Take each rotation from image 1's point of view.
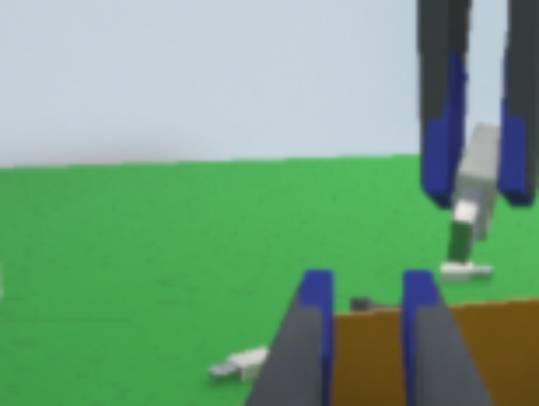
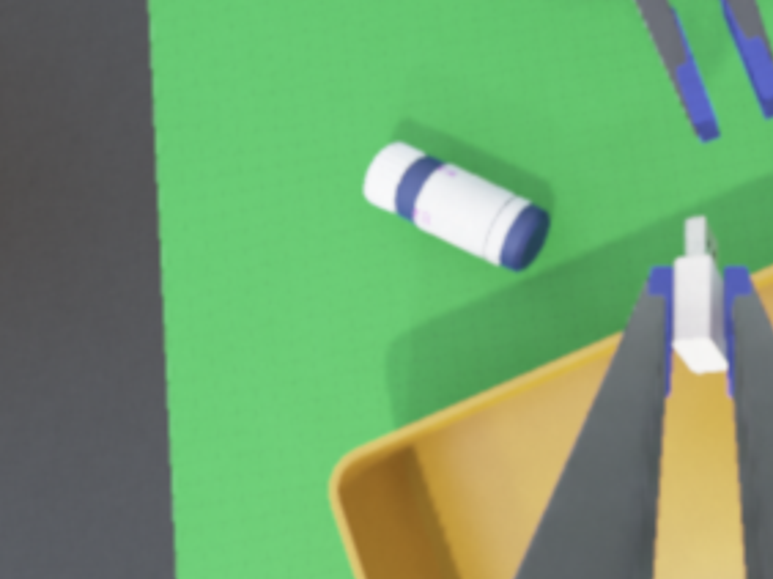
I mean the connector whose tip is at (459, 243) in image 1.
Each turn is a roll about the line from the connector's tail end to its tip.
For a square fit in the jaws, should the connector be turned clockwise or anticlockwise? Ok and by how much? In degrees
16° anticlockwise
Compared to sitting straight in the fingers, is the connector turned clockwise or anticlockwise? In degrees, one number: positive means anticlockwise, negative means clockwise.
-16
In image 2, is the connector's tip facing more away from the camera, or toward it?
Away
